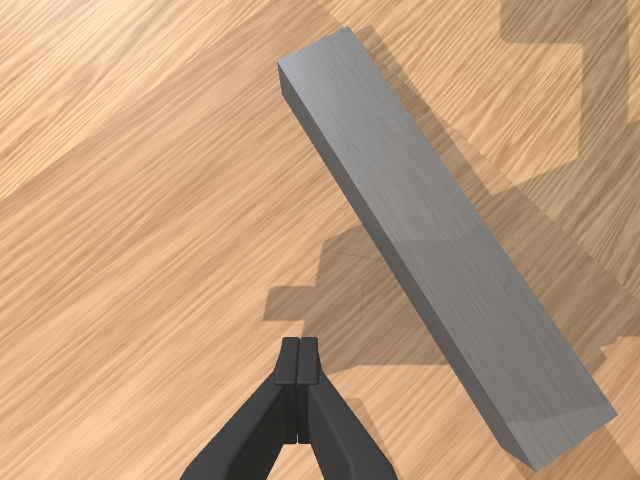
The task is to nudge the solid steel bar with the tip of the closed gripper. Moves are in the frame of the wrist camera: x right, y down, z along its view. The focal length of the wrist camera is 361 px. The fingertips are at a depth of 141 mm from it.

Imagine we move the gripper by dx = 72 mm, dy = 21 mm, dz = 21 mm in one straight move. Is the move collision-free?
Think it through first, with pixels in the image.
Path of the gripper's tip: [300, 363] to [462, 394]
Height above the table: 12 mm to -13 mm
After 21 mm, a finger hits the table at [351, 396].
Answer: No.
